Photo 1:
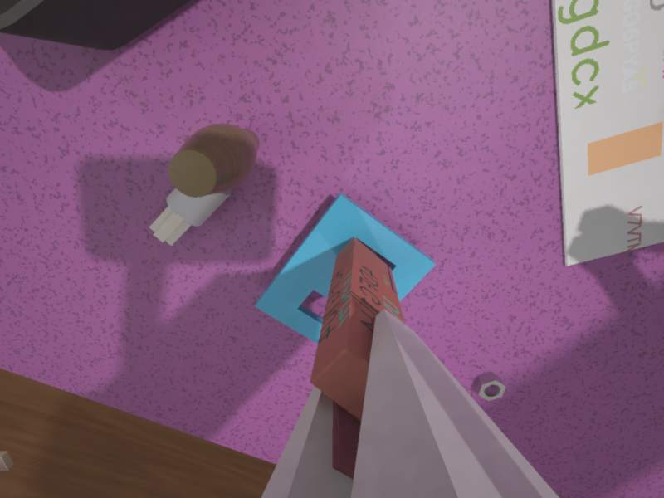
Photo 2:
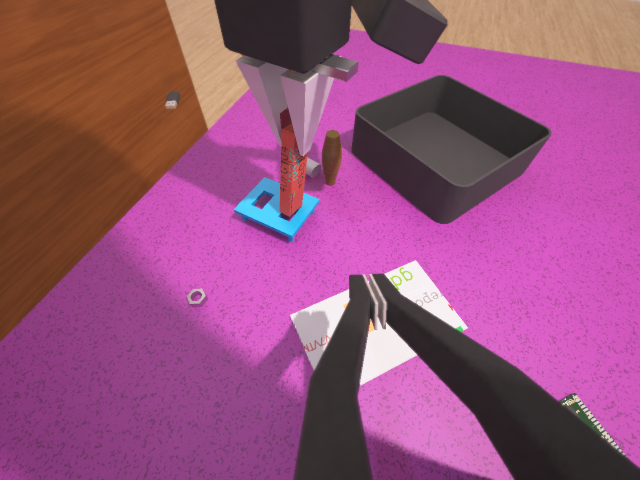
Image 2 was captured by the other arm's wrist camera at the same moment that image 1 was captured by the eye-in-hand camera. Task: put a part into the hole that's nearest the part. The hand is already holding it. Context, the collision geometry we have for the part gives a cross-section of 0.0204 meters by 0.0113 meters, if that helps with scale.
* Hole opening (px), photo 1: [367, 262]
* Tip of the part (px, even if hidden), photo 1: [363, 262]
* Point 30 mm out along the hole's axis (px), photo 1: [374, 301]
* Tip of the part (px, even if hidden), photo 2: [291, 208]
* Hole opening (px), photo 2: [290, 211]
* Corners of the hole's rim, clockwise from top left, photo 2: [290, 201], [301, 206], [289, 221], [277, 216]
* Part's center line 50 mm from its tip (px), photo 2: [294, 163]
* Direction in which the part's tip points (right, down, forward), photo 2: [-0.12, 0.65, 0.75]
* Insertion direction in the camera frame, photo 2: [-0.01, 0.59, 0.81]
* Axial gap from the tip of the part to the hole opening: 1.7 mm
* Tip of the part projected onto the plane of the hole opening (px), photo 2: [291, 209]
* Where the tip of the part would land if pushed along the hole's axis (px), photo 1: [363, 260]
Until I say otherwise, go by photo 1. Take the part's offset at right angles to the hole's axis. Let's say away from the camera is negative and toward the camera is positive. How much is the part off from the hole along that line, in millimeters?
+1.5 mm
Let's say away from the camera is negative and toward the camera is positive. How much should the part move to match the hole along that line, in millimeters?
-1.5 mm
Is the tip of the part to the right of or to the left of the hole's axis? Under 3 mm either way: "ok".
ok
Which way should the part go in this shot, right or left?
It should go right.
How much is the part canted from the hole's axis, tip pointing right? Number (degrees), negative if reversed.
+2
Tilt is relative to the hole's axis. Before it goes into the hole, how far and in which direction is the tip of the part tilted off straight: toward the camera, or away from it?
8° away from the camera
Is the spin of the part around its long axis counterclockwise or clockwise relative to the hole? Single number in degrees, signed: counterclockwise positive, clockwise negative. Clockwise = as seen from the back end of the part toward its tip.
-4
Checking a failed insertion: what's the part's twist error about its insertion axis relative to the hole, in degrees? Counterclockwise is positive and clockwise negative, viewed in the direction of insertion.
-4°
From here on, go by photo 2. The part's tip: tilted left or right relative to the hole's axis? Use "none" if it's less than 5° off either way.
Left
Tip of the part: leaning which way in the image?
Left
